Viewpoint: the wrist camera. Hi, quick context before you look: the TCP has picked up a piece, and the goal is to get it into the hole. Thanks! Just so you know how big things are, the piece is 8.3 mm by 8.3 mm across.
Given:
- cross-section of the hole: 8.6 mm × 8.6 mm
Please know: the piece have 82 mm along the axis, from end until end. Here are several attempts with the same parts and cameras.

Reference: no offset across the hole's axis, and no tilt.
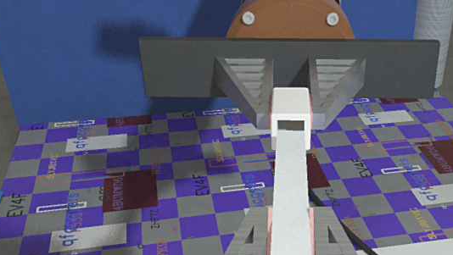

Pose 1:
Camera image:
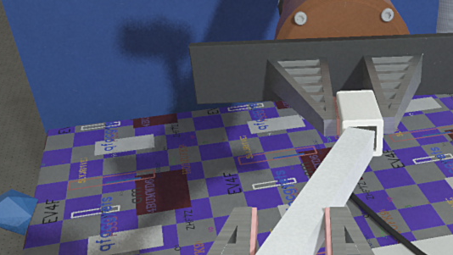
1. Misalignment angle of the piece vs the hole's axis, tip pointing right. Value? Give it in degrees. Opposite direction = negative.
21
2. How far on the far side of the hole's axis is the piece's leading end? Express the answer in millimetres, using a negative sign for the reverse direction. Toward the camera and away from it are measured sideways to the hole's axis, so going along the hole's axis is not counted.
-1.0
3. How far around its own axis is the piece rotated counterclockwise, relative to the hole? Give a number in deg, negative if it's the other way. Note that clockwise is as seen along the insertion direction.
-3
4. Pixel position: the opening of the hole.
(362, 139)
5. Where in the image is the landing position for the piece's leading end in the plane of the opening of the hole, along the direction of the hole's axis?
(359, 137)

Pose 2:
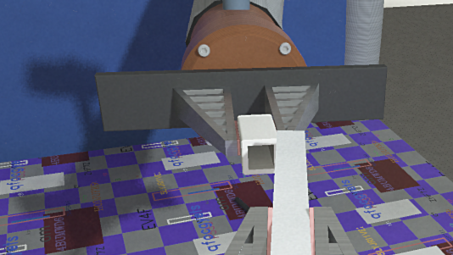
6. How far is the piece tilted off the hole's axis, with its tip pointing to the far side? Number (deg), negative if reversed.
-1
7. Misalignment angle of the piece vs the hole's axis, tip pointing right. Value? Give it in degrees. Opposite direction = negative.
8
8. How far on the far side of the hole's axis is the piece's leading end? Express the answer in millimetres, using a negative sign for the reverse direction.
-7.2
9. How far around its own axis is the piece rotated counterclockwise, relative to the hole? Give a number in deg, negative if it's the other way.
0
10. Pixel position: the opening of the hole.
(261, 157)
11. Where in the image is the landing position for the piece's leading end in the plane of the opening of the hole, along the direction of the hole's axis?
(285, 129)

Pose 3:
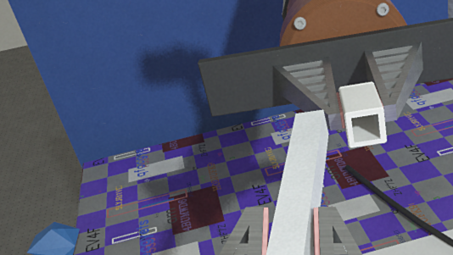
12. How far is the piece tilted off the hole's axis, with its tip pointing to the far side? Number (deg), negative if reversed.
-7
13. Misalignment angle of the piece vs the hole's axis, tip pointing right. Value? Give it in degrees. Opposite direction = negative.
8
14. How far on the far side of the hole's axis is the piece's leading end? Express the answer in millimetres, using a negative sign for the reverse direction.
-9.0
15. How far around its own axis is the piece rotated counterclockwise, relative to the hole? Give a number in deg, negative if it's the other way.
3
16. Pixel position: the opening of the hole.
(366, 128)
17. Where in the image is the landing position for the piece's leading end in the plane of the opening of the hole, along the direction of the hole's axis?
(311, 112)

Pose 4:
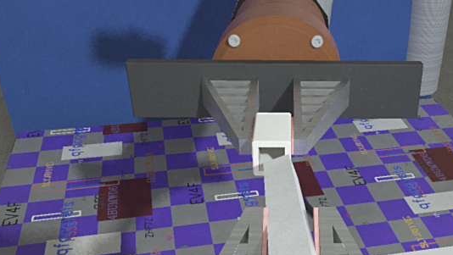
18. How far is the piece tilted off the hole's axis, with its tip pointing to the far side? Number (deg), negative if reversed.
11
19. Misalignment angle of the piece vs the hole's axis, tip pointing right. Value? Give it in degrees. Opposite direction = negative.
-3
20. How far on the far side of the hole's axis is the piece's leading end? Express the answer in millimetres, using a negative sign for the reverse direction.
-0.5
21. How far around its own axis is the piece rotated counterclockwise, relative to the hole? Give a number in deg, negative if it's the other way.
19
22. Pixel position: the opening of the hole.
(271, 159)
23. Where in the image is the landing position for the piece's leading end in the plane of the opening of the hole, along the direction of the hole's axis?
(281, 158)

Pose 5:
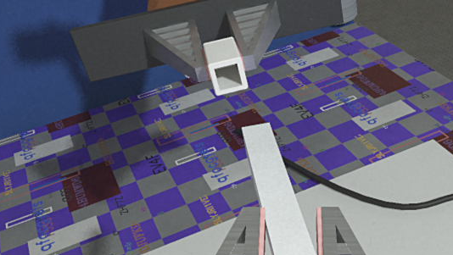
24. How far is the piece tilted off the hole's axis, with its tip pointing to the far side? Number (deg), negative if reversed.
0
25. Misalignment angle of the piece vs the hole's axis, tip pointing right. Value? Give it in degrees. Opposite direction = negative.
1
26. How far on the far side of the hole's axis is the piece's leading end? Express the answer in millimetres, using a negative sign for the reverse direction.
2.2
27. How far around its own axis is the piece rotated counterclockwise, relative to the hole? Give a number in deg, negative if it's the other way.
-4
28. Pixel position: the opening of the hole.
(228, 77)
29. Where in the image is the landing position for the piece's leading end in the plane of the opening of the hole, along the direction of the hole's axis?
(238, 80)

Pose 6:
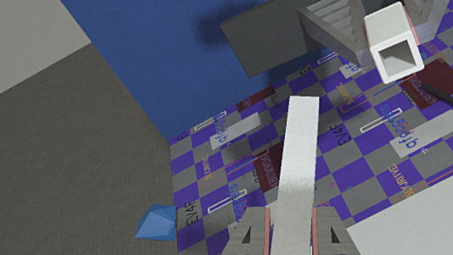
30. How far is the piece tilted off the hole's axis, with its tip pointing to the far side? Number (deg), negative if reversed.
-7
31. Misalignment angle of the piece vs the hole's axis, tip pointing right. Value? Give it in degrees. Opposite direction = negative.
3
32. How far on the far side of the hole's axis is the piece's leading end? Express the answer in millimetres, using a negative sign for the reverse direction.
9.9
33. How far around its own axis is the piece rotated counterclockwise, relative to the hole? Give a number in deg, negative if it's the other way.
-26
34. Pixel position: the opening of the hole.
(397, 58)
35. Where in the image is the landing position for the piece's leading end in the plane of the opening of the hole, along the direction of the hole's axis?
(304, 102)

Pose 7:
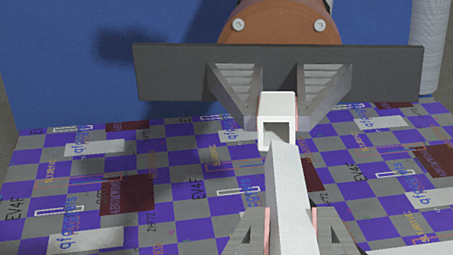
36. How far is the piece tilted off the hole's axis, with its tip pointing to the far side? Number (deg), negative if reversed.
4
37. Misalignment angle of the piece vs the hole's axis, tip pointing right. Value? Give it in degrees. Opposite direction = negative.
-3
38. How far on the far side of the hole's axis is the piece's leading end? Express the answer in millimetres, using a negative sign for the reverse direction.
0.4
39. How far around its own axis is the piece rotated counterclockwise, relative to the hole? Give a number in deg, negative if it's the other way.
-16
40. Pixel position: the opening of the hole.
(276, 134)
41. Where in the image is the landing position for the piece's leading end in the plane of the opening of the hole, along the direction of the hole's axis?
(281, 135)
